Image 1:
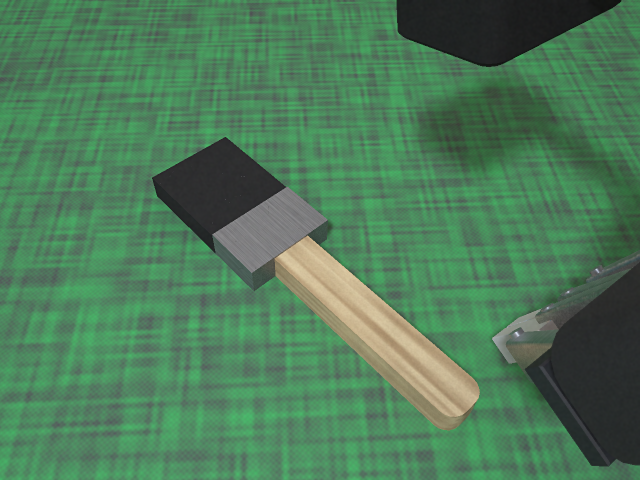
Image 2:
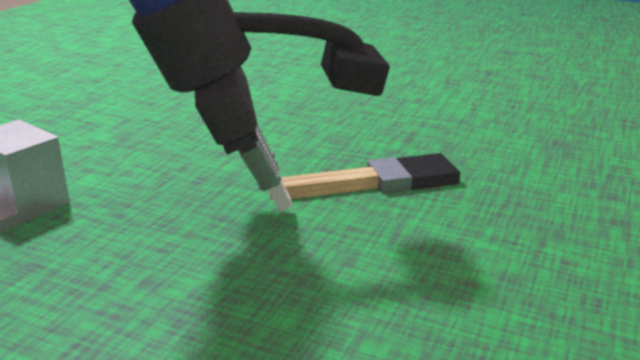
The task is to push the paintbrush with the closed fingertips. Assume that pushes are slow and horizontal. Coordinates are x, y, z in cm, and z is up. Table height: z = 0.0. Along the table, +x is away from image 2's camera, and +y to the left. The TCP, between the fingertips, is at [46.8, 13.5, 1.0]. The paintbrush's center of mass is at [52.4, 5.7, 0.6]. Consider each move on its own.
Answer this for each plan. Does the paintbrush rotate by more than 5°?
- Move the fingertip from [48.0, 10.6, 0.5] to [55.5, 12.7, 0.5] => Yes
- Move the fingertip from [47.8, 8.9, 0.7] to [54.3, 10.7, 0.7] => Yes
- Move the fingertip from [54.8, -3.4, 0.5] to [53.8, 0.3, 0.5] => No
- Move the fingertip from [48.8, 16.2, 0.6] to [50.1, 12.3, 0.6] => No
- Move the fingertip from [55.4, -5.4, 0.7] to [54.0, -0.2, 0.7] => No
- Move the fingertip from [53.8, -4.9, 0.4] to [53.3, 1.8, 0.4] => No
